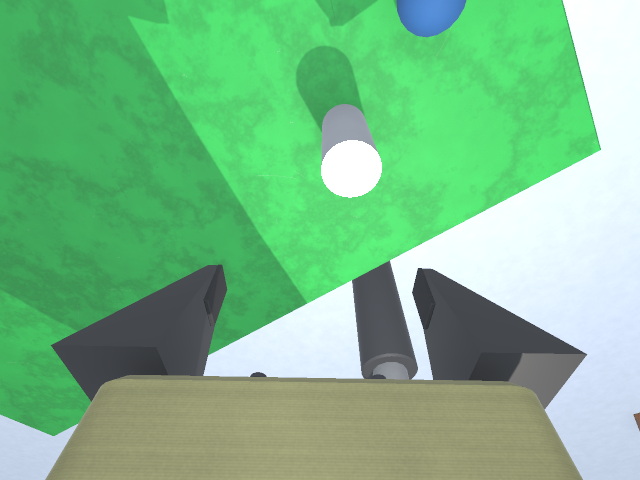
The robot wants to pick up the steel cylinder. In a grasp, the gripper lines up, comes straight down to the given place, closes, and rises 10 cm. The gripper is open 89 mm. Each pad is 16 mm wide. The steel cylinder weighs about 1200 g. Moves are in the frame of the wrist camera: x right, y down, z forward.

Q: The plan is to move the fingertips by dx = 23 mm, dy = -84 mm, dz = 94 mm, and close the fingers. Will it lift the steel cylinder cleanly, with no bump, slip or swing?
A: Yes

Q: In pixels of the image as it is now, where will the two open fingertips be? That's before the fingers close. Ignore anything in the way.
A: [291, 152] and [409, 154]

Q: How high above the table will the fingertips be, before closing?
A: 89 mm

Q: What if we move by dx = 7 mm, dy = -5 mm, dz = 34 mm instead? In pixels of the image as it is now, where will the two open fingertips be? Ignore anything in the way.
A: [253, 261] and [408, 263]

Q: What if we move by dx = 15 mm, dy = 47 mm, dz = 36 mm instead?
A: [269, 351] and [422, 354]

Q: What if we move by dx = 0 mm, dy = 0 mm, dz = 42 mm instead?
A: [245, 269] and [394, 271]

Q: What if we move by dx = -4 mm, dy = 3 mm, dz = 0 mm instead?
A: [217, 283] and [406, 286]
